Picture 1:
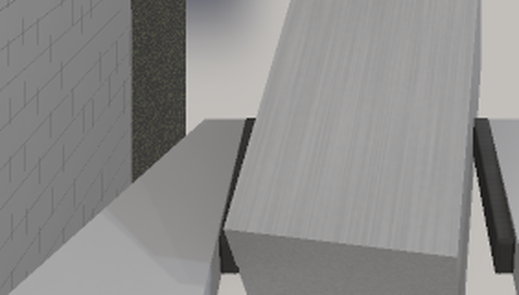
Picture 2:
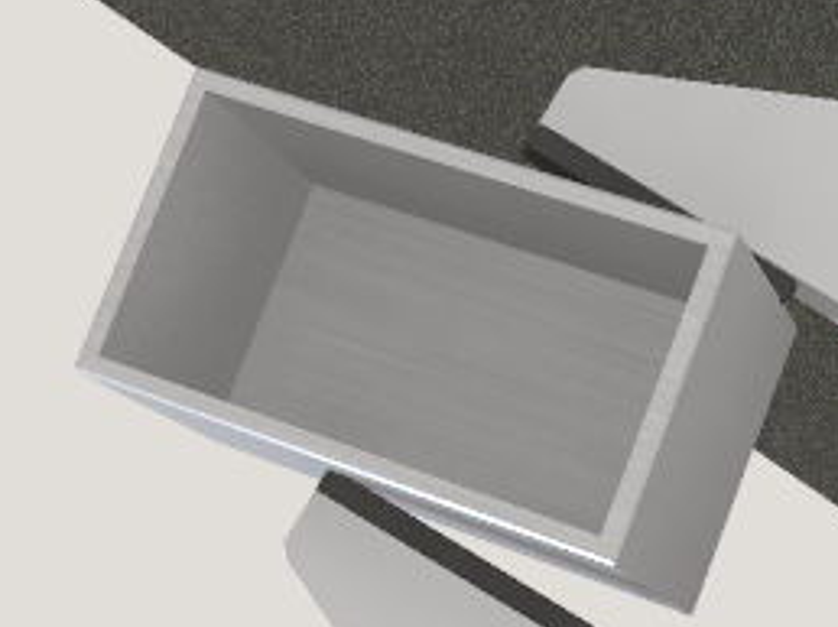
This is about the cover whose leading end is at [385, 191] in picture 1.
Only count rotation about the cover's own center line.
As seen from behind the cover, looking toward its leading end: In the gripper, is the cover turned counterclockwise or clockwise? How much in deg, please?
clockwise, 9°
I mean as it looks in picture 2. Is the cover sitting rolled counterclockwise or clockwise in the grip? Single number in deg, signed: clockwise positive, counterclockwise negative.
-9
